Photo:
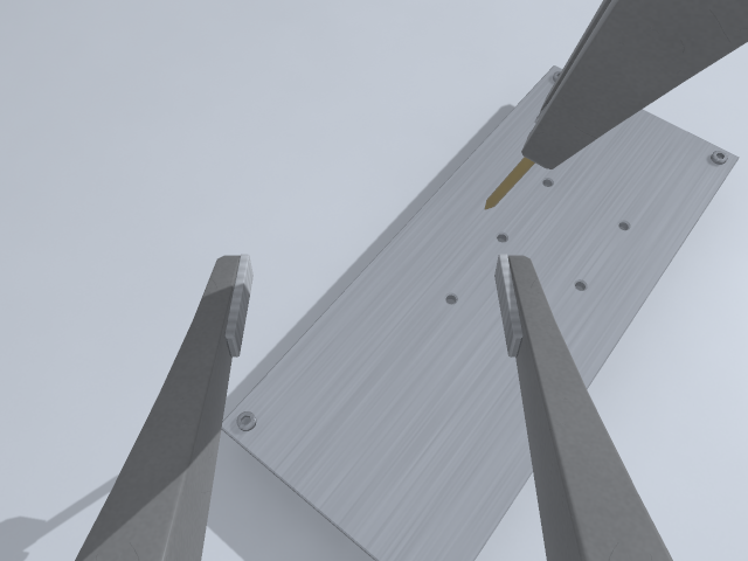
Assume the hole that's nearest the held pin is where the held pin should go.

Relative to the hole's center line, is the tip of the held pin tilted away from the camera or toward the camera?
away
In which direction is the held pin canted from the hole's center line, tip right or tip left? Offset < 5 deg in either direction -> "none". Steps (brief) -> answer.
Tip at (485, 209)
20 mm back along its center line: (519, 171)
If it were straight, that would be at (498, 155)
The difference has a component of 23.8 px right
At about 4.59 px/mm, that's 23.8 / 4.59 = 5.2 mm
Its top leans asin(5.2 / 20) = 15° that way, so its tip points left
Answer: left
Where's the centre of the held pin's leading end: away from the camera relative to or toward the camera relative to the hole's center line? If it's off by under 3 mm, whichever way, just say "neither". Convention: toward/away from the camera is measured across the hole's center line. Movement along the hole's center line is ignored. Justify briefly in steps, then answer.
Tip at (485, 209), hole at (451, 298)
Gap along the axis ≈ 40.5 mm
Pushed straight in, it lands at (465, 289)
Its miss has a component of 12.7 px away from the camera
Scale that way ≈ 2.88 px/mm
Offset = 12.7 / 2.88 = 4.4 mm
Answer: away
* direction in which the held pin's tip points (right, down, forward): [-0.22, 0.31, 0.92]
